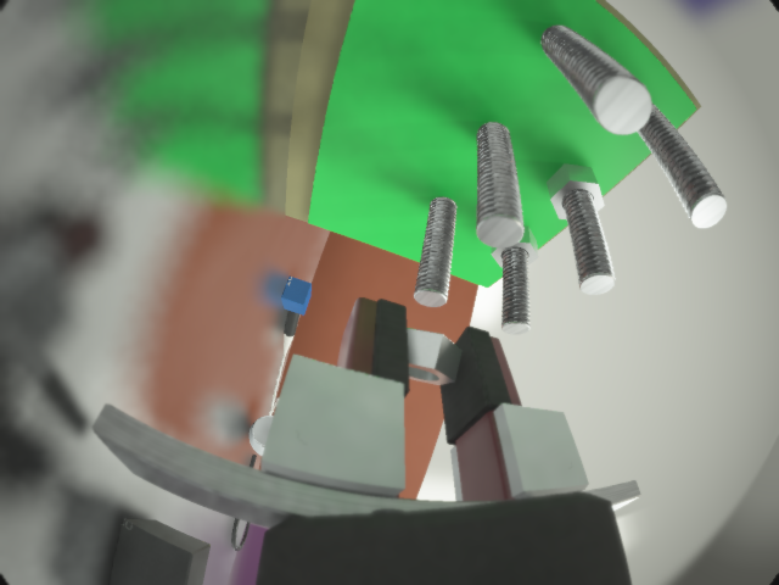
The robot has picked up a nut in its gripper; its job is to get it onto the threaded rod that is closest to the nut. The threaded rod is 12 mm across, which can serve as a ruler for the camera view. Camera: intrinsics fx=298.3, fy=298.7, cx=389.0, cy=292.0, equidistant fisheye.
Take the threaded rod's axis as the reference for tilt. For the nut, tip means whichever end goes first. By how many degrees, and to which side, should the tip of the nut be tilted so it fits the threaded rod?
5.0° to the left
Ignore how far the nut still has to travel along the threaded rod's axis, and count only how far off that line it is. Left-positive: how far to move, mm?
1.2 mm
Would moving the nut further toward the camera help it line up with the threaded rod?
No
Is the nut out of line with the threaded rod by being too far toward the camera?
Yes
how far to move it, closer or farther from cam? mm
farther, 3.7 mm
